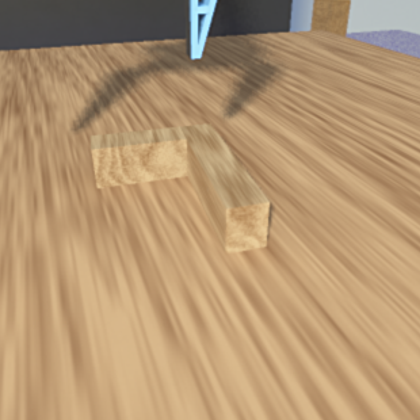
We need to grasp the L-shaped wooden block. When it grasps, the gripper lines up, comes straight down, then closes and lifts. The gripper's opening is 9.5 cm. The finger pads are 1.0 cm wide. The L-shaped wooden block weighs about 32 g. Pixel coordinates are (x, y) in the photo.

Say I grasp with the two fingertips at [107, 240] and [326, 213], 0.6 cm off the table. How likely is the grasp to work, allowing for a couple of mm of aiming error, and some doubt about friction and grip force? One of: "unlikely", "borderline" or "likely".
likely
